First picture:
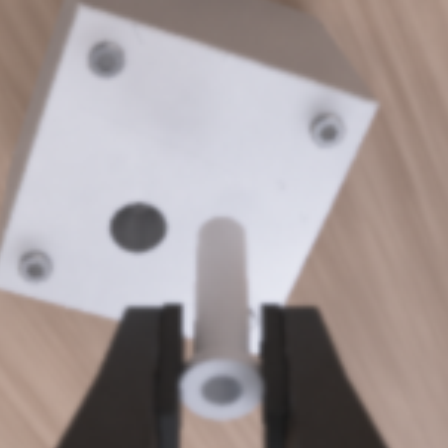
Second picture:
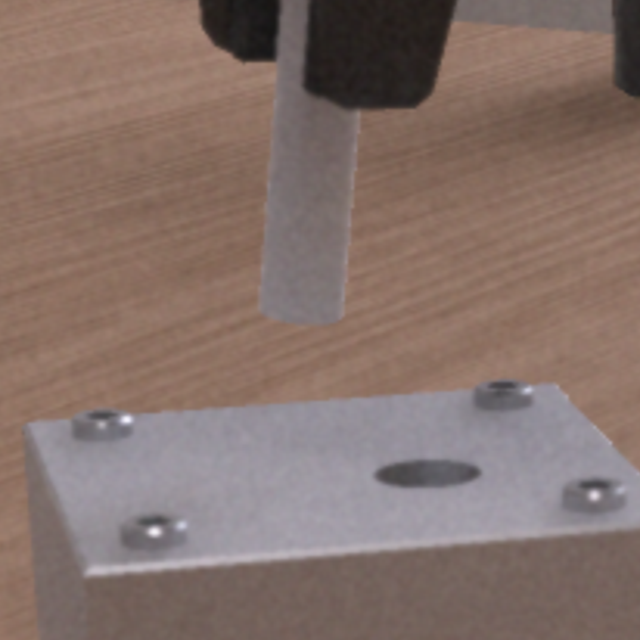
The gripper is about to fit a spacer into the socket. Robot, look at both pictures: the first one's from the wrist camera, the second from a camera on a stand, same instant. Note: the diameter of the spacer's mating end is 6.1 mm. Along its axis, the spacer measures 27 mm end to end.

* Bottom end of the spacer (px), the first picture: (221, 237)
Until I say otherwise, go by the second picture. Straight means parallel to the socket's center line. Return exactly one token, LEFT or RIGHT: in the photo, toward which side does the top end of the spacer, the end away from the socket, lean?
RIGHT
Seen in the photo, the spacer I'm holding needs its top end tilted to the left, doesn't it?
Yes
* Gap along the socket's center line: 10.8 mm
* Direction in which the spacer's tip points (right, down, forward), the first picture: [0.00, -0.51, 0.86]
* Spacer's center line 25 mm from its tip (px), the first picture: (221, 376)
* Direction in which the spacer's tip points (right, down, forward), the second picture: [-0.13, 0.91, 0.39]
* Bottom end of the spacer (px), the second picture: (300, 312)
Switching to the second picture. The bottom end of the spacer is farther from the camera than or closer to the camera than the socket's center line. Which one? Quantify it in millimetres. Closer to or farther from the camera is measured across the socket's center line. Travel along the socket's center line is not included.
Farther, 6.5 mm
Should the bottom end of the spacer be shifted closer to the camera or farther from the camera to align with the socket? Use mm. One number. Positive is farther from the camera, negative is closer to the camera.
-6.5
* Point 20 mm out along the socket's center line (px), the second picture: (416, 202)
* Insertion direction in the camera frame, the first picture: [-0.12, -0.44, 0.89]
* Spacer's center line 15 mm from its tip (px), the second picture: (316, 111)
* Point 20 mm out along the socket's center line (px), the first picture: (145, 312)
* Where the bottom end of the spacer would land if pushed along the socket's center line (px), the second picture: (308, 454)
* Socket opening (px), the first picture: (138, 228)
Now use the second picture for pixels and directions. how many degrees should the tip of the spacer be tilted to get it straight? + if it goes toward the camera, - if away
+3°
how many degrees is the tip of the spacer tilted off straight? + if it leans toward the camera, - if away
-3°
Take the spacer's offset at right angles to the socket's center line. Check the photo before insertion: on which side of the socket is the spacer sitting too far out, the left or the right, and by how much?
The left, 8.7 mm
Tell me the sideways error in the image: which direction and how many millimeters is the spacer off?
Left, 8.7 mm
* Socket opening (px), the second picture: (427, 473)
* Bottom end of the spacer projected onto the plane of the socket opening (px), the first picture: (212, 197)
